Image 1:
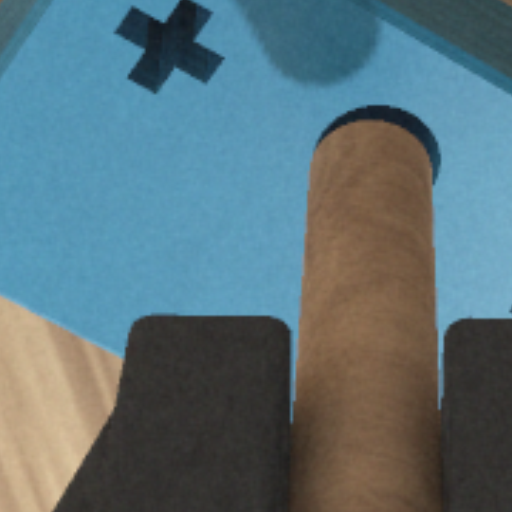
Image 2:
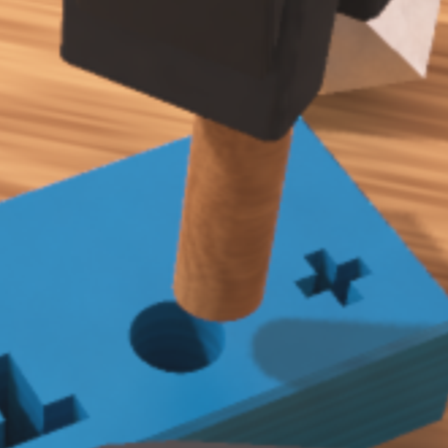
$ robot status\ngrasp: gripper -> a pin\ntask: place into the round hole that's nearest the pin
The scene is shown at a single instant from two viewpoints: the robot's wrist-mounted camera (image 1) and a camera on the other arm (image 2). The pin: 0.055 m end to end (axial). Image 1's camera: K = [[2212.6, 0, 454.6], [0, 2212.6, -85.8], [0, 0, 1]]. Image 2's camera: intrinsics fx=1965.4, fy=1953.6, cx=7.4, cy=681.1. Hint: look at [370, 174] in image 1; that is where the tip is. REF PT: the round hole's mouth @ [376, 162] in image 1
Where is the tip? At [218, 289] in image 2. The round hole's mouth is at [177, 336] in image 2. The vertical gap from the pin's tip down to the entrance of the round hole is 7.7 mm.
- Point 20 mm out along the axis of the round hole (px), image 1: [390, 309]
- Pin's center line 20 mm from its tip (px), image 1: [368, 335]
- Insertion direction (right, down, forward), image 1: [-0.08, -0.38, 0.92]
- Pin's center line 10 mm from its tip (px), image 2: [230, 208]
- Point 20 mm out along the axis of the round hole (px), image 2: [195, 186]
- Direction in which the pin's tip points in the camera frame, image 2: [-0.02, 0.57, 0.82]
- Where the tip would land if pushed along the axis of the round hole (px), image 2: [210, 343]
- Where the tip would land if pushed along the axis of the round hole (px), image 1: [366, 123]
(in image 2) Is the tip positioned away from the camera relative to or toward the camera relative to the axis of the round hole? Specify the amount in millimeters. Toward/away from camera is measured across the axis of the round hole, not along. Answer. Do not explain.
Toward, 0.5 mm
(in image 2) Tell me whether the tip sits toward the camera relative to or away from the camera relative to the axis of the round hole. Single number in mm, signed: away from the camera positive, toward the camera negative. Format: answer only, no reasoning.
-0.5
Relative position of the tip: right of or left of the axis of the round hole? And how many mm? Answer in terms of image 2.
Right, 3.3 mm
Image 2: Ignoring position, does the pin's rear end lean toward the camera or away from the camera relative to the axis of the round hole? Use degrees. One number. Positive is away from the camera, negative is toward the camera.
3
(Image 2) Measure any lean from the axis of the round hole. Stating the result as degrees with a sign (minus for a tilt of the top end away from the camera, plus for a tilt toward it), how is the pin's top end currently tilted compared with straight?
-3°
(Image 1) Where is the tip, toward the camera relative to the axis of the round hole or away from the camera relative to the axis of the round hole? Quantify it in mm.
Toward, 3.3 mm
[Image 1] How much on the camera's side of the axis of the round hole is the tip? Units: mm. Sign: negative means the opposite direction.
3.3
